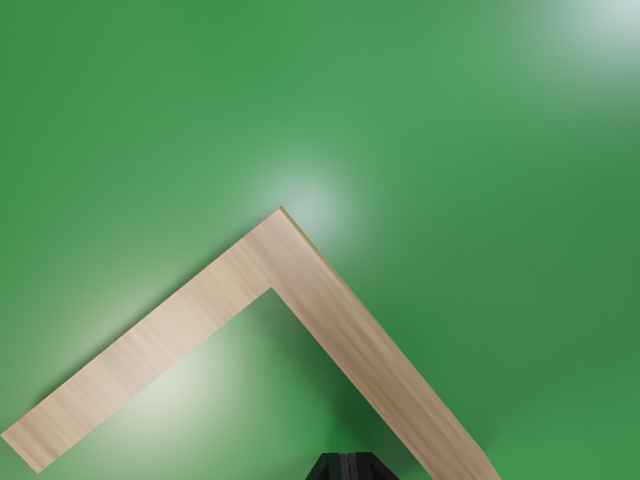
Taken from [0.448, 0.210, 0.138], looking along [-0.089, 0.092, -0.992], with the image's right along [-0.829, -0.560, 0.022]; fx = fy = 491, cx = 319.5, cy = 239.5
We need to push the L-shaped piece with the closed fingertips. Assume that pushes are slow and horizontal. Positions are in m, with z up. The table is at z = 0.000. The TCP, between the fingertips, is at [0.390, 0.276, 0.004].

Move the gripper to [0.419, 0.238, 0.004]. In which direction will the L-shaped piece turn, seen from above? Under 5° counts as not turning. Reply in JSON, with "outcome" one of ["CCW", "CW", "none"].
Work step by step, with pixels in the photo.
The push goes from [346, 478] to [340, 319].
In the photo, it goes mostly up.
The center of mass is at [266, 355]. Projected to the push's height, it's at [267, 351].
The push's line passes right of the center of mass.
Pushing up, right of the center of mass, turns it counterclockwise.
Answer: {"outcome": "CCW"}

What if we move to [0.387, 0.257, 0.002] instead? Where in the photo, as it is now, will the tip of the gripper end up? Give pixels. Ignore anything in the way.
[391, 428]
